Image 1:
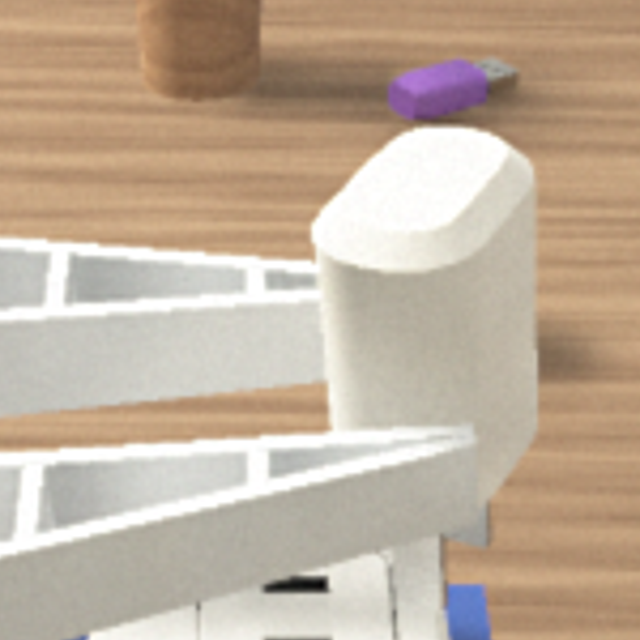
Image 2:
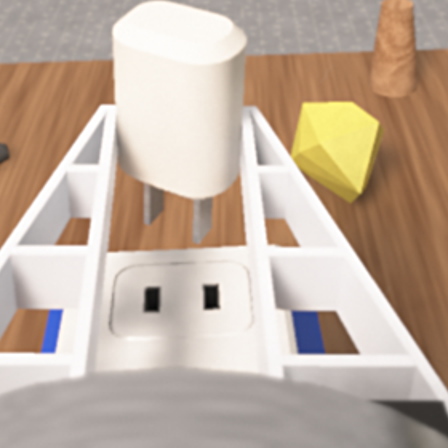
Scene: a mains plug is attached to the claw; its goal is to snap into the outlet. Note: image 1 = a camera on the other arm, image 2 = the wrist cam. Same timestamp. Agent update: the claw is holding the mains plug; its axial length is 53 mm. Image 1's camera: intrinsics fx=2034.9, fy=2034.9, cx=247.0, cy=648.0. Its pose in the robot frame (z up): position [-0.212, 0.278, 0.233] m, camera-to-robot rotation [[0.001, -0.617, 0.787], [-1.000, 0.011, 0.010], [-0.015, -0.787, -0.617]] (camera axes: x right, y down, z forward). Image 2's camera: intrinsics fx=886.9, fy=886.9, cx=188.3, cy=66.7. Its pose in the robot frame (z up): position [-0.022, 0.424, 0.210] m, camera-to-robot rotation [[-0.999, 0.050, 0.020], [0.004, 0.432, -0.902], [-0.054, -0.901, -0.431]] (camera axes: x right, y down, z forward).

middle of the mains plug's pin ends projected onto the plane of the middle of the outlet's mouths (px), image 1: (442, 610)
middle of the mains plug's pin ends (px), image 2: (177, 226)
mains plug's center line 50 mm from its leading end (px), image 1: (425, 204)
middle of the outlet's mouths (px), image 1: (296, 615)
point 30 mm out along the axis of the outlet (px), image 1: (296, 403)

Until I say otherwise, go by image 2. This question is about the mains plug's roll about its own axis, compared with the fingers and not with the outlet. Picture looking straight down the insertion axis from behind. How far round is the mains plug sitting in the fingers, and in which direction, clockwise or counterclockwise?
29.3° clockwise
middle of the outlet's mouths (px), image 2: (181, 298)

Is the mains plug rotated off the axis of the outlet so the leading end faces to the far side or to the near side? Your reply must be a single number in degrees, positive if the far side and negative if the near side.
5.3

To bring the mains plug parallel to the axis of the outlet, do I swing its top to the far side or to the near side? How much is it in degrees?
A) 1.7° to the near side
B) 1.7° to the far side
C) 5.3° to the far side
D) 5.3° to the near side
C
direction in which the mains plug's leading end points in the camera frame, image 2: [-0.01, 0.86, 0.51]

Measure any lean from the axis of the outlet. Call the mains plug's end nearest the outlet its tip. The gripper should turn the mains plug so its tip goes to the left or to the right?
So the tip goes to the right.
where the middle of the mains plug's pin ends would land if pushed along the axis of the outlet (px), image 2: (179, 247)
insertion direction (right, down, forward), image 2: [0.05, 0.90, 0.43]
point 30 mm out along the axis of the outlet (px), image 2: (173, 179)
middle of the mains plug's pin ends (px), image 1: (444, 572)

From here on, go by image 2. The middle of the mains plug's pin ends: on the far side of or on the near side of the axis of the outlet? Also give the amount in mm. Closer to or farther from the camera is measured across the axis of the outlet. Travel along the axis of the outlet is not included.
far side, 17.8 mm

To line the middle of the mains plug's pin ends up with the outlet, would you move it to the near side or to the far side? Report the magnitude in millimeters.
near side, 17.8 mm
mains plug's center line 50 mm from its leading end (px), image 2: (179, 35)

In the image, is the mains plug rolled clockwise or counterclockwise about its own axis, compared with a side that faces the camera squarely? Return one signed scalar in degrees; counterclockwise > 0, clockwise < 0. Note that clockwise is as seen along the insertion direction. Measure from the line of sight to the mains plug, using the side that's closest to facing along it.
-29.3

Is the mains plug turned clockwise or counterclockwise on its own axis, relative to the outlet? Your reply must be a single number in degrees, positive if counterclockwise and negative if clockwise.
-29.3

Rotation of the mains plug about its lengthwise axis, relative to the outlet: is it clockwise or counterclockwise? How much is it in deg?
clockwise, 29.3°
